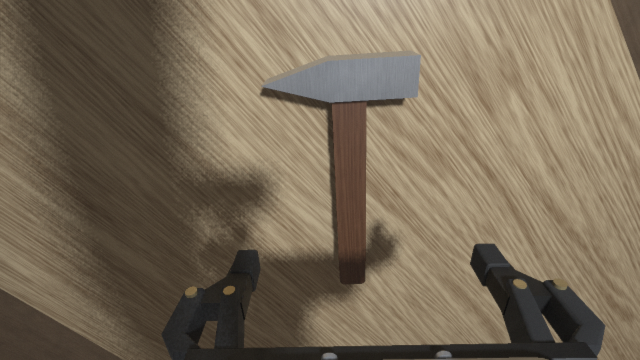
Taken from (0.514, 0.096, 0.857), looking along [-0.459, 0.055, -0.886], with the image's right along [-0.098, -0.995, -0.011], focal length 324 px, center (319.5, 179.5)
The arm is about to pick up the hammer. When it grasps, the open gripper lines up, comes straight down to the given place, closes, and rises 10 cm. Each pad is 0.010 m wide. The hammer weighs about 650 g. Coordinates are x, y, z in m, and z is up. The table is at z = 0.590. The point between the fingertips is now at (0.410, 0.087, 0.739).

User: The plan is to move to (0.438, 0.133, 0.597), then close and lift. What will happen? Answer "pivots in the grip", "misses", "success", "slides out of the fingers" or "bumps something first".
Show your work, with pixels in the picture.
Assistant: Open fingertips: (227, 121) and (347, 116)
Their height above the table: 0.007 m
Way in: a finger hits the hammer at (359, 128).
Answer: bumps something first

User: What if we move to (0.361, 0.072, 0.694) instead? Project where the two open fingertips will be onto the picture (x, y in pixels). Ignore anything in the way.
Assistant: (307, 269) and (457, 265)

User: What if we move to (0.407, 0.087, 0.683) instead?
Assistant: (276, 203) and (434, 198)

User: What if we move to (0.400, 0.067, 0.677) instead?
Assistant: (309, 203) and (462, 199)

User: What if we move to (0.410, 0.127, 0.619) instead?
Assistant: (236, 161) and (358, 157)

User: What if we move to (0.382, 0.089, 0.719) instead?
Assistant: (271, 273) and (447, 269)

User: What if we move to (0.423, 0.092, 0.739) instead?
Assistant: (242, 238) and (461, 232)
